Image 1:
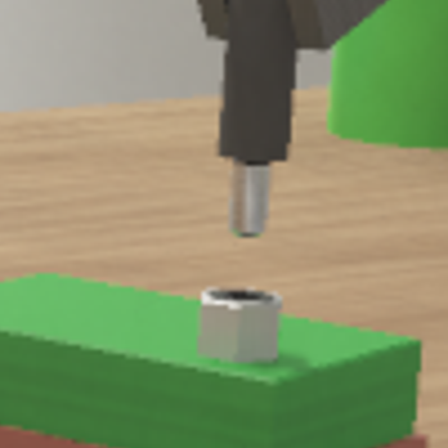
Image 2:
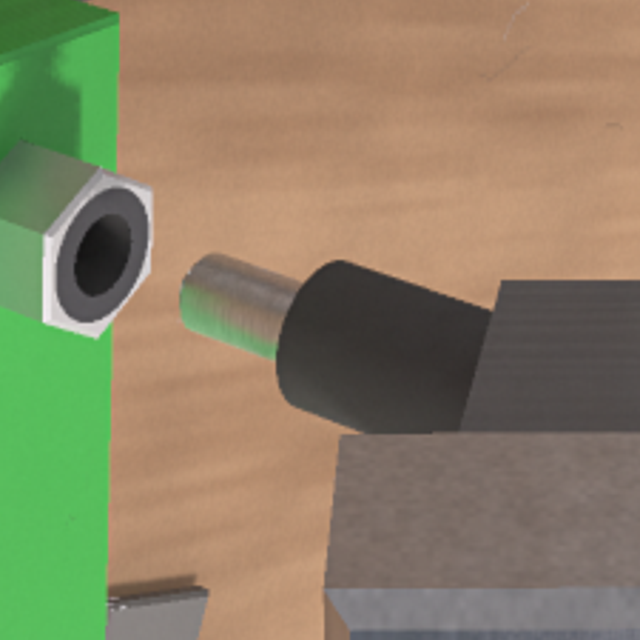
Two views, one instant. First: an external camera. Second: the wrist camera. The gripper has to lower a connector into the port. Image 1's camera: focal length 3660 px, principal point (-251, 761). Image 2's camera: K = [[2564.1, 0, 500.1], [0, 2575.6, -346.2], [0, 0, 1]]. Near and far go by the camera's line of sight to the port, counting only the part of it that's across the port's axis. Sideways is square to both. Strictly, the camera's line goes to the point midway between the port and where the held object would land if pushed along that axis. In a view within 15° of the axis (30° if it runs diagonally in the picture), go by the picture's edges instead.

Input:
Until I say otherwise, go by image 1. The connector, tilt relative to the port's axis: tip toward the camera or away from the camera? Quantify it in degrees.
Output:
0 degrees
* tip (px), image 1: (246, 234)
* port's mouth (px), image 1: (241, 296)
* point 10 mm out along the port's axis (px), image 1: (247, 225)
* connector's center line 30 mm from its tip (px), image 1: (264, 18)
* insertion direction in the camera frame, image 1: [-0.03, 0.95, 0.32]
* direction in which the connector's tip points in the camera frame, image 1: [-0.04, 0.95, 0.32]
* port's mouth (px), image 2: (102, 254)
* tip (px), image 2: (197, 288)
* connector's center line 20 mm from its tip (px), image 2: (432, 374)
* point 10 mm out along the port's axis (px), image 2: (211, 294)
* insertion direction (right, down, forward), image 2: [-0.83, -0.14, 0.54]
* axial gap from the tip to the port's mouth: 8.7 mm
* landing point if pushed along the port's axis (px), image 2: (103, 254)
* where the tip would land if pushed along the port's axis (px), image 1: (241, 296)
